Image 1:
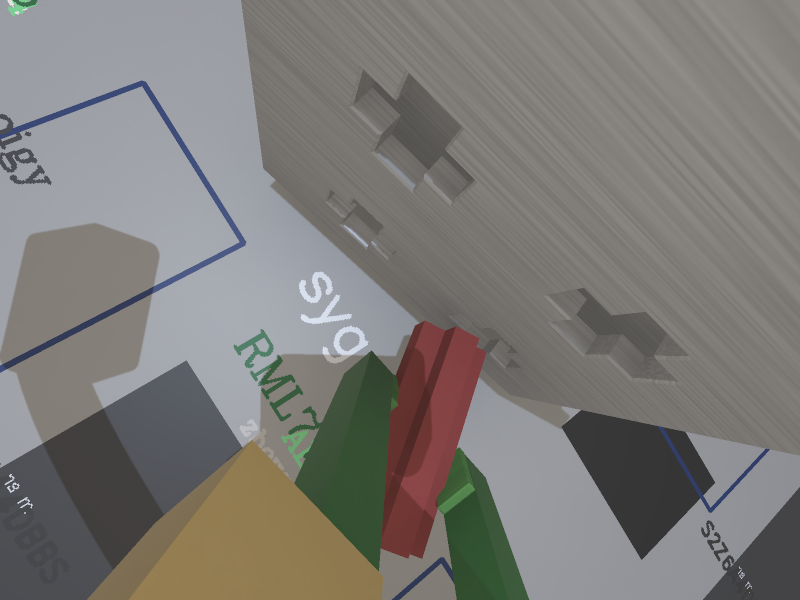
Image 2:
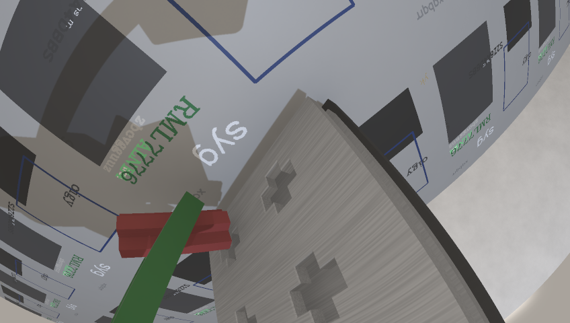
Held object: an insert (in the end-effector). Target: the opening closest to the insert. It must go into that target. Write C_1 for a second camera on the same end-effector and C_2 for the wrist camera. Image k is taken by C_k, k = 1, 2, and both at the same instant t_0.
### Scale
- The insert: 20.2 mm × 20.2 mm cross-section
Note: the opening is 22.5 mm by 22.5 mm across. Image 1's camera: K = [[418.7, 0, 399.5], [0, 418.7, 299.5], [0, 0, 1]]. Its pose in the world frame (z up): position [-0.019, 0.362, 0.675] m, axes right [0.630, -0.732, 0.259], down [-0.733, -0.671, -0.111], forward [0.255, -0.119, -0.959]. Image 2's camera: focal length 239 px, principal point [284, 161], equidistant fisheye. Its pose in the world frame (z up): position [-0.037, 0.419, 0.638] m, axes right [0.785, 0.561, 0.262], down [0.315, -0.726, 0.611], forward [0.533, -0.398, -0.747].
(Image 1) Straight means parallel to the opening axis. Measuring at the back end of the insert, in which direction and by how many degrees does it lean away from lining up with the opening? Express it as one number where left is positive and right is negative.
-18°

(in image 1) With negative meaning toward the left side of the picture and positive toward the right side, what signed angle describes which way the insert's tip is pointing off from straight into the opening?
-18°

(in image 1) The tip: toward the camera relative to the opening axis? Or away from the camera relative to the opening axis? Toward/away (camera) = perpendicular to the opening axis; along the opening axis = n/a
Away

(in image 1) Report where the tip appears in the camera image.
[450, 338]

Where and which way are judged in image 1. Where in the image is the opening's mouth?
[485, 342]

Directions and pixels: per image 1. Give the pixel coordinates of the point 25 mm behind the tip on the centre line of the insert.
[420, 423]

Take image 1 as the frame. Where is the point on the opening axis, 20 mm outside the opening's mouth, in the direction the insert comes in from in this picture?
[441, 399]

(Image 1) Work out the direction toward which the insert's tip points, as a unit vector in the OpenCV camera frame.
[0.36, -0.86, 0.37]

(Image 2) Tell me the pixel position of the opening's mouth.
[228, 245]

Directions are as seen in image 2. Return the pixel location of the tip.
[225, 228]

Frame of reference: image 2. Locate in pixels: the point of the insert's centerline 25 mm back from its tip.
[177, 232]

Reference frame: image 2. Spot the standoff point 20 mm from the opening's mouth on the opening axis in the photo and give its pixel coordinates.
[192, 238]

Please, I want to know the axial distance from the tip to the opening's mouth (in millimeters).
4.4

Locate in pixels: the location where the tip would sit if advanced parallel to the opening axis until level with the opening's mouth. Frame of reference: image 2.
[232, 230]

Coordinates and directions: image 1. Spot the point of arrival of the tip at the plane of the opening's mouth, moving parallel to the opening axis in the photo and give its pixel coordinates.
[459, 326]

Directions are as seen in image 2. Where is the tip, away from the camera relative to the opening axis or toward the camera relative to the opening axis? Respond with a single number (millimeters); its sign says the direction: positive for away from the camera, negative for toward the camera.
-2.1

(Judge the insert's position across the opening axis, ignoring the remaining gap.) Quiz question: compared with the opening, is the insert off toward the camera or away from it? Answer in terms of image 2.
Toward it
